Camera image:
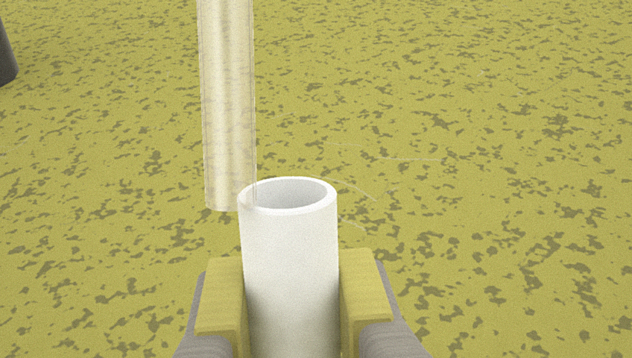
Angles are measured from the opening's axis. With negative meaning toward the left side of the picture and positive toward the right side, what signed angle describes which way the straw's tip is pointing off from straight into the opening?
-3°
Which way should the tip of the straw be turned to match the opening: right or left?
Right
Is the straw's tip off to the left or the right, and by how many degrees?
The left, 3°
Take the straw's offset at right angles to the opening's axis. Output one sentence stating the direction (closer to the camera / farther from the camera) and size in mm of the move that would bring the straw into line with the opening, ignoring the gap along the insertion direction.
Move it 5 mm farther from the camera.
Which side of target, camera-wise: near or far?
Near.
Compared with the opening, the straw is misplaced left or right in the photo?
Left
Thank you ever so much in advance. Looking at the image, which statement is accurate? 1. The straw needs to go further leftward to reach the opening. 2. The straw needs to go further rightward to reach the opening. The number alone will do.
2
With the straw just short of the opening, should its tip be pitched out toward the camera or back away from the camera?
Back away from the camera
